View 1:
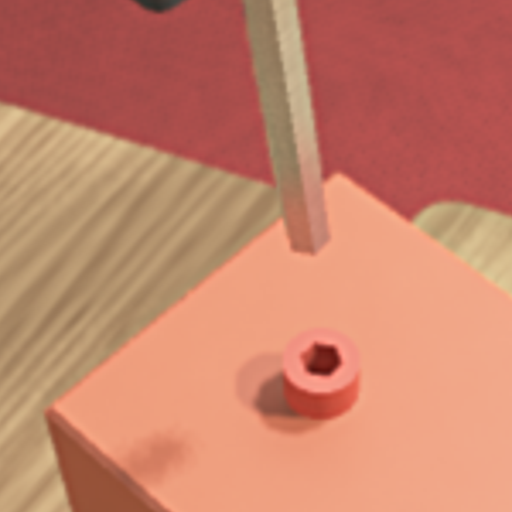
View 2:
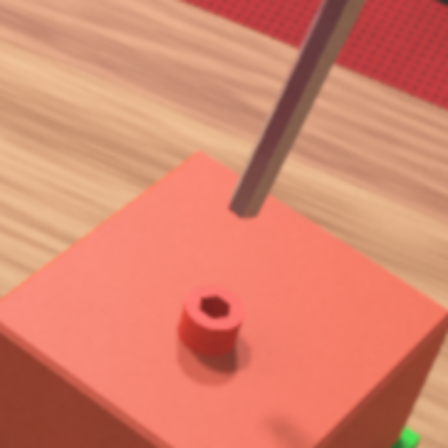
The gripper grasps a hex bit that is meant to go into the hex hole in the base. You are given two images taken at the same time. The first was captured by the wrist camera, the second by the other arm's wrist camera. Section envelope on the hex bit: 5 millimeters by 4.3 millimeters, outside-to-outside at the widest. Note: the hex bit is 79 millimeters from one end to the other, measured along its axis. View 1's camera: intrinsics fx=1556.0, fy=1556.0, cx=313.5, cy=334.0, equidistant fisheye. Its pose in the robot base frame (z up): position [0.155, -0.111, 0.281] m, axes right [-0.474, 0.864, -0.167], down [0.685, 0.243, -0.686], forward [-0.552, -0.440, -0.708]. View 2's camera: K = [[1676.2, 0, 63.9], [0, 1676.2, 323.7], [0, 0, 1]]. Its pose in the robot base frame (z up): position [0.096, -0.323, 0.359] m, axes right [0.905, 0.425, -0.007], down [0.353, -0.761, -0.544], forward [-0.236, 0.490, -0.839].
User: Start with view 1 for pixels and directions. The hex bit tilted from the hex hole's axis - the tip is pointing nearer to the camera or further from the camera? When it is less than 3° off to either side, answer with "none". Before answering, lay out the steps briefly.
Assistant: If it were straight, the hex bit would be seen about 38° from end-on
It's seen about 34° from end-on
Its rear end leans 38 - 34 = 4° nearer to the camera, so its tip points further from the camera
=> further

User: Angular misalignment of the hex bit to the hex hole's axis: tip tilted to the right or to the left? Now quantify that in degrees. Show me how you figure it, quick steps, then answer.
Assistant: Tip at (308, 238)
30 mm back along its center line: (277, 55)
If it were straight, that would be at (307, 33)
The difference has a component of 29.8 px to the left
At about 11.11 px/mm, that's 29.8 / 11.11 = 2.7 mm
Its rear end leans asin(2.7 / 30) = 5° that way, so its tip points to the right
=> right, 5°

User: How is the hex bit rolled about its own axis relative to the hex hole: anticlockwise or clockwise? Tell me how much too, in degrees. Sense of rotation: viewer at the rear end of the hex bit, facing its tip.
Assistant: 0°
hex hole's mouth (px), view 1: (321, 359)
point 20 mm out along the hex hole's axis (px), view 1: (322, 254)
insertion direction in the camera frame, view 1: [0.00, 0.57, 0.82]
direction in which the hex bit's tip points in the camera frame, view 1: [0.09, 0.49, 0.86]
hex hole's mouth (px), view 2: (214, 307)
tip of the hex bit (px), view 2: (242, 208)
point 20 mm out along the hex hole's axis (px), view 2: (244, 210)
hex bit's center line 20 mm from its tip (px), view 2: (291, 108)
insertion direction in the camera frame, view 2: [-0.14, 0.68, 0.72]
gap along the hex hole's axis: 21.6 mm
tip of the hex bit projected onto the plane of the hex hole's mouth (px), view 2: (210, 313)
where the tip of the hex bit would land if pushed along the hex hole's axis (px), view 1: (309, 354)

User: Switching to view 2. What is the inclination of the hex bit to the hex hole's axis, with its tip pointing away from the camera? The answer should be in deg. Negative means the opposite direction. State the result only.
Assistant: 3

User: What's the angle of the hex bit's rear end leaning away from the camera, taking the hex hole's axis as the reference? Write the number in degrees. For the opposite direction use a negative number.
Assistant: -3
